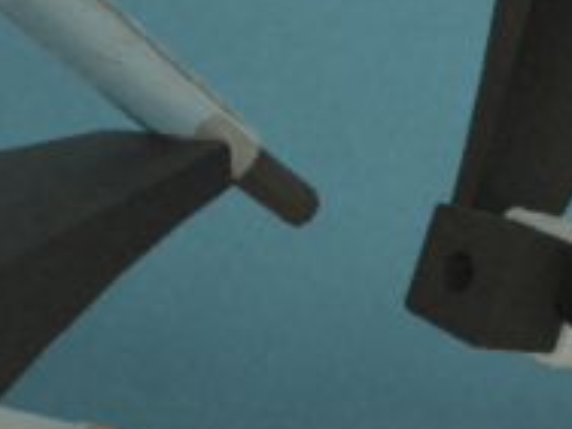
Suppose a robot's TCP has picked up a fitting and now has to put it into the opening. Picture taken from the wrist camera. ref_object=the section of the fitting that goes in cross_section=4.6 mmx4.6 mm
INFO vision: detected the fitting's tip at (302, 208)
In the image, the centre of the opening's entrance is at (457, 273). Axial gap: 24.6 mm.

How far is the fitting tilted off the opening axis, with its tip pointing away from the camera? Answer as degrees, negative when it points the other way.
9
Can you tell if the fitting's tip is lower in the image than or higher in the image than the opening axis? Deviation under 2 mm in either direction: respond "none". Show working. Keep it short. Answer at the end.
Tip at (302, 208), opening at (457, 273)
Gap along the axis ≈ 24.6 mm
Pushed straight in, it lands at (460, 242)
Its miss has a component of 31.2 px up in the image
Scale that way ≈ 7.99 px/mm
Offset = 31.2 / 7.99 = 3.9 mm
Answer: Higher
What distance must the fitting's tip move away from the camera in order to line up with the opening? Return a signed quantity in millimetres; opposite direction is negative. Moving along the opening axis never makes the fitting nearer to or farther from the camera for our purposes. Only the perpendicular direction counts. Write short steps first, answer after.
Tip at (302, 208), opening at (457, 273)
Gap along the axis ≈ 24.6 mm
Pushed straight in, it lands at (460, 242)
Its miss has a component of 2.0 px away from the camera
Scale that way ≈ 5.75 px/mm
Offset = 2.0 / 5.75 = 0.3 mm
Answer: -0.3
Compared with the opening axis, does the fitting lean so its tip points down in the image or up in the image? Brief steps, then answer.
Tip at (302, 208)
30 mm back along its center line: (112, 55)
If it were straight, that would be at (52, 143)
The difference has a component of 98.6 px up in the image
At about 10.83 px/mm, that's 98.6 / 10.83 = 9.1 mm
Its rear end leans asin(9.1 / 30) = 18° that way, so its tip points down in the image
Answer: Down
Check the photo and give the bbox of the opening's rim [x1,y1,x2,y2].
[441, 251, 473, 295]
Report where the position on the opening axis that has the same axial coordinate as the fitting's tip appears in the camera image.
(297, 243)
